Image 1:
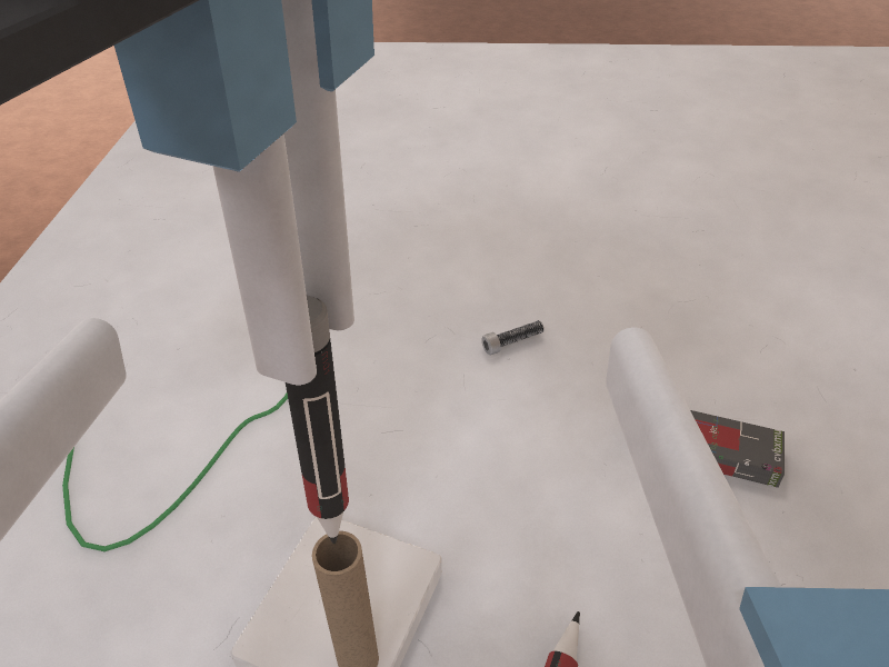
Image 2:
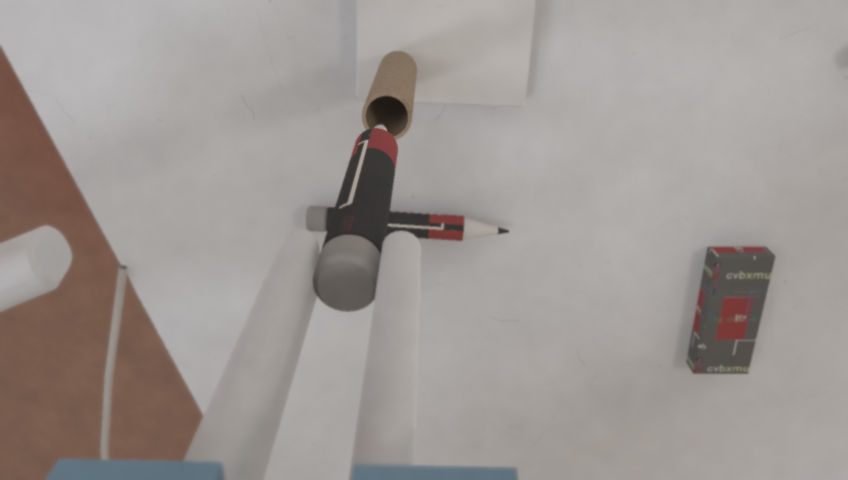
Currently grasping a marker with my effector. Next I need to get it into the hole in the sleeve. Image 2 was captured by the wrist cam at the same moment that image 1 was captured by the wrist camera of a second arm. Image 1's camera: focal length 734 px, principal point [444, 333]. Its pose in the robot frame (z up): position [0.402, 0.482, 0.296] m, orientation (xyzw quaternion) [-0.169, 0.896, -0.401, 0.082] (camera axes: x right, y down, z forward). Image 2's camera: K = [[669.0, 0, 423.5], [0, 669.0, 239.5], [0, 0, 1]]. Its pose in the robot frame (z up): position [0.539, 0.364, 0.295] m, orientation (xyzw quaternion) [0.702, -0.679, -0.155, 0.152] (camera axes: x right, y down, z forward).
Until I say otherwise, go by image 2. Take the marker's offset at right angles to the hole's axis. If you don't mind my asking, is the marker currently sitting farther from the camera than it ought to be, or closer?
farther
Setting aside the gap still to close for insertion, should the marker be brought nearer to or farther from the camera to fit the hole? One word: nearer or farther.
nearer
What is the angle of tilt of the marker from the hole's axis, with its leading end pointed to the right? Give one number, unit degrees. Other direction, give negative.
0
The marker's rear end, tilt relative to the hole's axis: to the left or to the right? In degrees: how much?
0°
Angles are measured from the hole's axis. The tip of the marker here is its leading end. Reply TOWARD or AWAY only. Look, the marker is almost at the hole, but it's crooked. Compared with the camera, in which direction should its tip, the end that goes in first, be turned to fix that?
AWAY
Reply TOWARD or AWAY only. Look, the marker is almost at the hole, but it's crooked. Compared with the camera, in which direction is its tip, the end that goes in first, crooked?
TOWARD
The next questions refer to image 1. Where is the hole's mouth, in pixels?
[336, 552]
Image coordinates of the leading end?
[334, 542]
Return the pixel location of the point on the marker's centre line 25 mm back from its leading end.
[327, 494]
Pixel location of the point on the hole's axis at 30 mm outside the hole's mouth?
[325, 496]
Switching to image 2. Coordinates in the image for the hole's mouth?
[386, 116]
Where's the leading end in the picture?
[381, 125]
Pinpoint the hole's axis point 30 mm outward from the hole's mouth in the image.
[380, 144]
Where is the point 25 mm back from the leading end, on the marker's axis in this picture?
[375, 153]
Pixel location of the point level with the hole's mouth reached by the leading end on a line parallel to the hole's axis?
[383, 118]
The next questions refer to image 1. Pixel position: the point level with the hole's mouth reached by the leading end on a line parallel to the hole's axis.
[336, 555]
